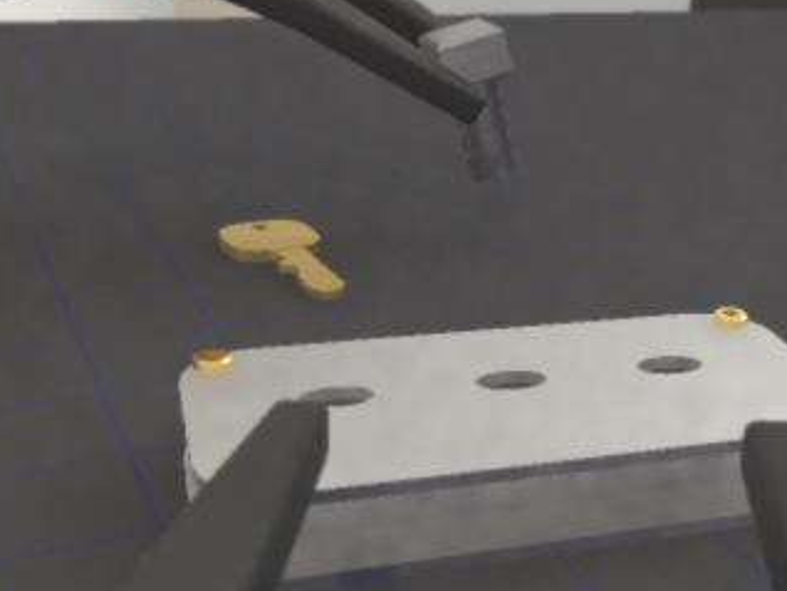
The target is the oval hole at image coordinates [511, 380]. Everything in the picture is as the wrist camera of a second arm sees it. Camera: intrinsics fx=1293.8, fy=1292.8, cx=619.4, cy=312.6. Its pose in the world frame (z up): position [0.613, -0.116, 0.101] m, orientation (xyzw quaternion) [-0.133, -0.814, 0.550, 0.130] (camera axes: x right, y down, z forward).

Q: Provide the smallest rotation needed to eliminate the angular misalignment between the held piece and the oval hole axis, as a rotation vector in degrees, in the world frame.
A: [0, -16, 0]
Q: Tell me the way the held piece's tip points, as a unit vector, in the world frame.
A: [-0.27, 0.01, -0.96]
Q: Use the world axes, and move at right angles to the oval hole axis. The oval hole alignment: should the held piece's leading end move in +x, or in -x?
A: +x
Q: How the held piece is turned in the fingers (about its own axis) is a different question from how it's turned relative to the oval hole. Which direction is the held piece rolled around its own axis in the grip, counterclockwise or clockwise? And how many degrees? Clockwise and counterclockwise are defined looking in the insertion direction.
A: counterclockwise, 28°
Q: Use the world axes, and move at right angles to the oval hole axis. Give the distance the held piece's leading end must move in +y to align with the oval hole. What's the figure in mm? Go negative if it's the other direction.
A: 112.4
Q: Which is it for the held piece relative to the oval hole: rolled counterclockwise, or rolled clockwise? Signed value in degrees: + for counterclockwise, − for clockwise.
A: 3
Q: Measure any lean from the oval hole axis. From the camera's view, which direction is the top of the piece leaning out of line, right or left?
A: Left
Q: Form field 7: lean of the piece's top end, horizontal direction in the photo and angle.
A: Left, 15°
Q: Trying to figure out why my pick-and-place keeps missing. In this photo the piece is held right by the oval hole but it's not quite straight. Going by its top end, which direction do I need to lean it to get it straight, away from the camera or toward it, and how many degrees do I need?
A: Away from the camera, 4°
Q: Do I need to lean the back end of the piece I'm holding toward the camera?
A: No.
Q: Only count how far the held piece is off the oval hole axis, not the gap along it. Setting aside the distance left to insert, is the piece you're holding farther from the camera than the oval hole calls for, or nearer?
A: Farther
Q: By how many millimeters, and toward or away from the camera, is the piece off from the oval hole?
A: 116.1 mm away from the camera.
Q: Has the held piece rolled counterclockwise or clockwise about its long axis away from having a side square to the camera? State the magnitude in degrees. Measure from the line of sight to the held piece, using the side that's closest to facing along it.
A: counterclockwise, 15°
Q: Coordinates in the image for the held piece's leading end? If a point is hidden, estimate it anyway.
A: [495, 174]
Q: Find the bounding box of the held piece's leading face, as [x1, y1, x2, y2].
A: [472, 166, 517, 182]
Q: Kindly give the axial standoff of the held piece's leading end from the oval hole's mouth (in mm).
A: 1.9 mm
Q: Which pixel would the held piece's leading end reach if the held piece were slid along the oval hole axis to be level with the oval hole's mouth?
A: [495, 181]
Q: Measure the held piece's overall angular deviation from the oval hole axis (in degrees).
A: 16°
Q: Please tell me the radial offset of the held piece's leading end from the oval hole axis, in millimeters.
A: 116.2 mm
